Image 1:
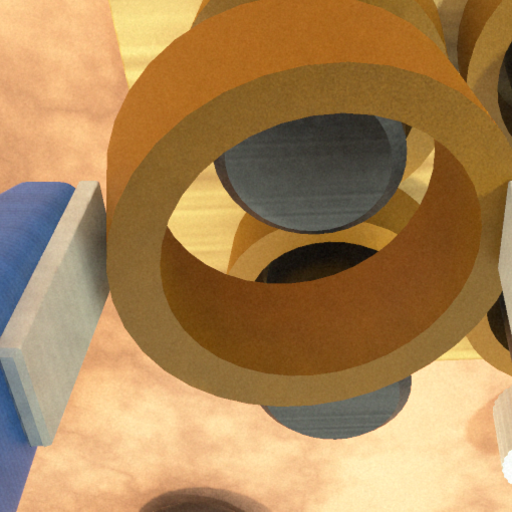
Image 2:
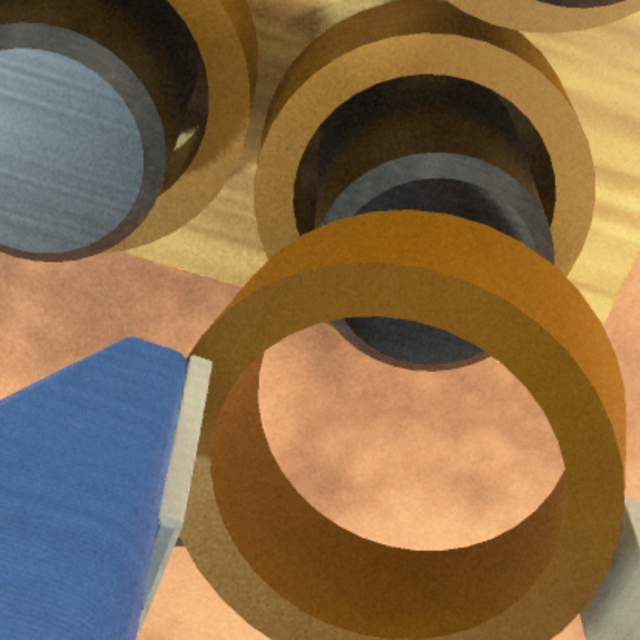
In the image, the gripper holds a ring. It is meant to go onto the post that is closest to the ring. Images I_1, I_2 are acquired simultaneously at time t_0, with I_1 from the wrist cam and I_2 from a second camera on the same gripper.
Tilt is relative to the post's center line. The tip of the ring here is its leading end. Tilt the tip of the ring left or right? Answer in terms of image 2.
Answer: Left
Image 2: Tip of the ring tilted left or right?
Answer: Right
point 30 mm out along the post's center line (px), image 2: x=455, y=428
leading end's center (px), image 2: x=413, y=410
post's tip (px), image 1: x=308, y=162
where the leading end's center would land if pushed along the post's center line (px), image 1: x=306, y=109
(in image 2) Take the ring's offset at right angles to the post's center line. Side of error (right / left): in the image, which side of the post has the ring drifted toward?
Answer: Left
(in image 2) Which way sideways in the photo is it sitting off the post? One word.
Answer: left
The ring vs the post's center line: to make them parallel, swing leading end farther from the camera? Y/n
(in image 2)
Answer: no
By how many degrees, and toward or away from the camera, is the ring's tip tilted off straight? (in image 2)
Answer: 8 degrees, away from the camera.
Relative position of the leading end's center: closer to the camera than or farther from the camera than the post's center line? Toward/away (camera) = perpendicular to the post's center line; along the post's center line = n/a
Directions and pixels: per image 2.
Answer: farther
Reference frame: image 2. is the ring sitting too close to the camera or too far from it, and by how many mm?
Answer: too far from the camera, 7 mm
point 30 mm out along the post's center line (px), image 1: x=293, y=311
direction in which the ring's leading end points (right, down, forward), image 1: [-0.23, -0.59, 0.77]
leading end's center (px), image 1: x=298, y=173
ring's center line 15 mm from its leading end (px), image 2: x=385, y=482
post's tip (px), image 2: x=434, y=274
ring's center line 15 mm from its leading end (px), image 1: x=325, y=255
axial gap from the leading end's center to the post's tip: 16 mm
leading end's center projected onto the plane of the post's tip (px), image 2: x=406, y=334
